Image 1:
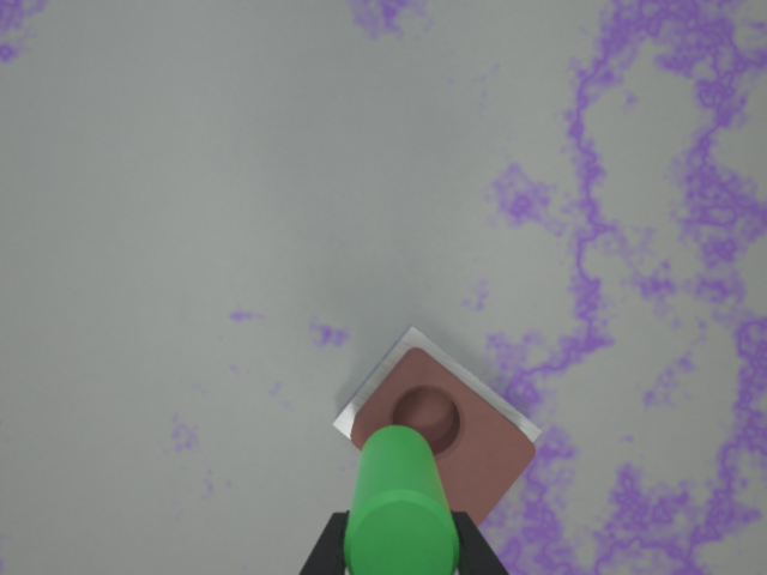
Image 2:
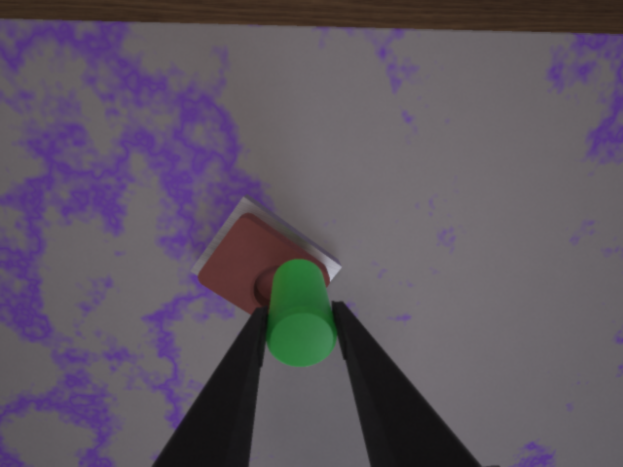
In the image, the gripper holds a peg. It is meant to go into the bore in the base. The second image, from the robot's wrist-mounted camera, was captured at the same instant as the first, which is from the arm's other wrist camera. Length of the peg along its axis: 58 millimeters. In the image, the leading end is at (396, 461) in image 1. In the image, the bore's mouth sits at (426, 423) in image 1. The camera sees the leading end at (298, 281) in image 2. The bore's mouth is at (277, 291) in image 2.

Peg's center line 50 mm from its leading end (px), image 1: (400, 535)
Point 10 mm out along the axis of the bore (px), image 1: (429, 432)
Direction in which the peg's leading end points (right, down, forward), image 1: [0.01, 0.07, 1.00]
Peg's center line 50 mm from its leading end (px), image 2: (301, 329)
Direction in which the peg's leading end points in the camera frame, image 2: [-0.08, -0.29, 0.95]
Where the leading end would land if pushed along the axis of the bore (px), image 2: (298, 273)
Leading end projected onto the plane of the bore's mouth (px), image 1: (395, 448)
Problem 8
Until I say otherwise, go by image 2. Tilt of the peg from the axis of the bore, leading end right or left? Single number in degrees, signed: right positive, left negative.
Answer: 0
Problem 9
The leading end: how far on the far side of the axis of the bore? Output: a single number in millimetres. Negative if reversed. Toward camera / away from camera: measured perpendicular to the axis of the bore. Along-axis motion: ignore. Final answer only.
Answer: -12.8
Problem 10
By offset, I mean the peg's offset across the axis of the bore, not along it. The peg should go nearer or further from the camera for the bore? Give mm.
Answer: Further, 12.8 mm.
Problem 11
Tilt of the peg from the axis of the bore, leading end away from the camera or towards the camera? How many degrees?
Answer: Towards, 3 degrees
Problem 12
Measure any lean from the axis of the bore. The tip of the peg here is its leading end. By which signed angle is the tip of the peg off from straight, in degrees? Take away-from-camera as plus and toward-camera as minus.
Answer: -3°
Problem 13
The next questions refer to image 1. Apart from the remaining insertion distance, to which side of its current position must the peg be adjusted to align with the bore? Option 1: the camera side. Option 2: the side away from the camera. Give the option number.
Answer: 1
